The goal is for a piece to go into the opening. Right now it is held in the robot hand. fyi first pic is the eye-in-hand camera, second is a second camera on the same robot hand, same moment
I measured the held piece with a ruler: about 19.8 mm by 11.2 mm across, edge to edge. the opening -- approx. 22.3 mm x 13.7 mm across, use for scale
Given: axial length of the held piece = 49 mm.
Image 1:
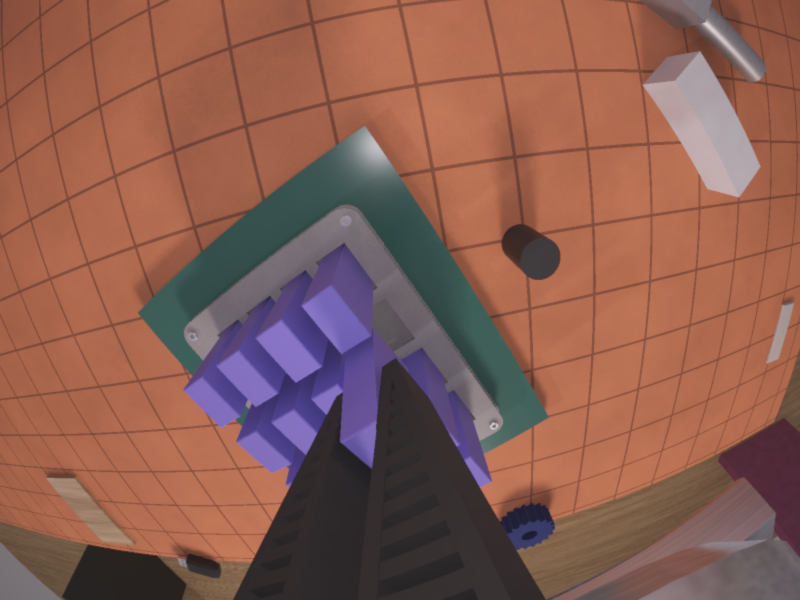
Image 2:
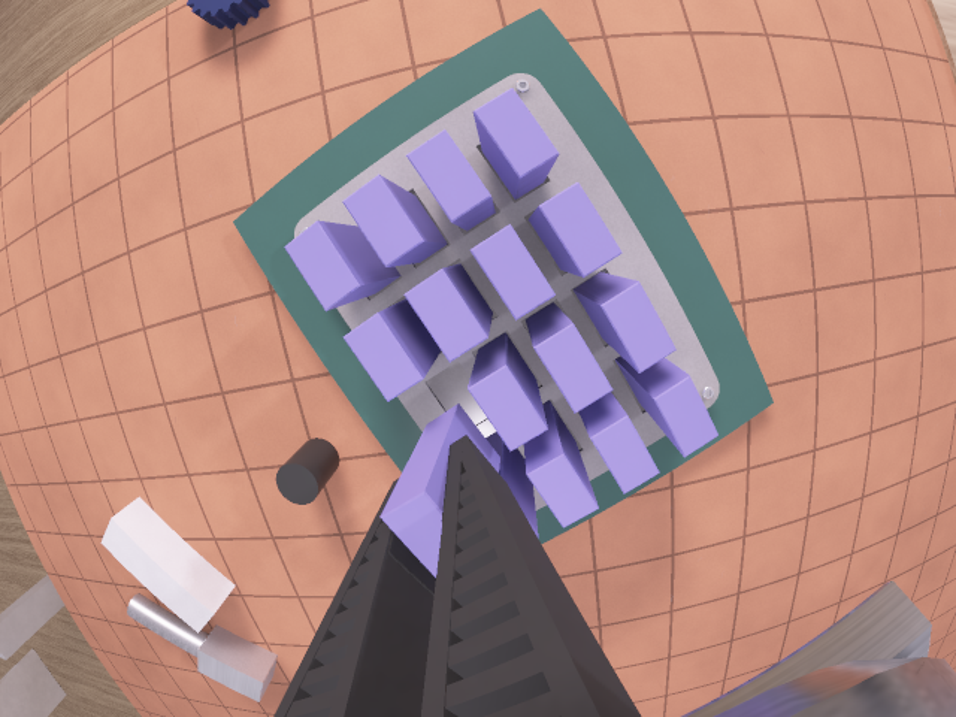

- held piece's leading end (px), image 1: [377, 356]
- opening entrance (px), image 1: [386, 327]
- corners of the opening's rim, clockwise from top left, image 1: [357, 315], [385, 297], [415, 338], [388, 354]
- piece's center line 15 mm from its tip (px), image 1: [379, 380]
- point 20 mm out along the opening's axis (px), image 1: [387, 351]
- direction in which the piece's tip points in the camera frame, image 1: [-0.10, -0.35, 0.93]
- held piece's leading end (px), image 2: [464, 440]
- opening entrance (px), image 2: [459, 398]
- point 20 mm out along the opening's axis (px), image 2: [453, 418]
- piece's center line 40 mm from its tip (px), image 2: [441, 517]
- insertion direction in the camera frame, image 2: [0.06, -0.22, 0.97]
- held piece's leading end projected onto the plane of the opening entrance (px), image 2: [471, 408]
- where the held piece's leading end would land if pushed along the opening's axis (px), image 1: [377, 320]

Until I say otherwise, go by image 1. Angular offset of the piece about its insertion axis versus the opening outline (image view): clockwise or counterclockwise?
counterclockwise

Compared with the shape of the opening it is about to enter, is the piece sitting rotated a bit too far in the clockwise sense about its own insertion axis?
No

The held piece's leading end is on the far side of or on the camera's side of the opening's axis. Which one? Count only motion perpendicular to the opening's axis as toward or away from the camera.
camera's side

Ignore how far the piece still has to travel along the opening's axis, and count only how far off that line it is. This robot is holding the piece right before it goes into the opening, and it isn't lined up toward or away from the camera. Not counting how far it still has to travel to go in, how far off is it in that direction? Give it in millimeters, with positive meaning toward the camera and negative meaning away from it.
+3 mm

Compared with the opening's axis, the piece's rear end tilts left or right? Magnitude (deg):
right, 2.1°

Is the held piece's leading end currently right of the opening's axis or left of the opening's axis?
left

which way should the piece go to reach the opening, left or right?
right
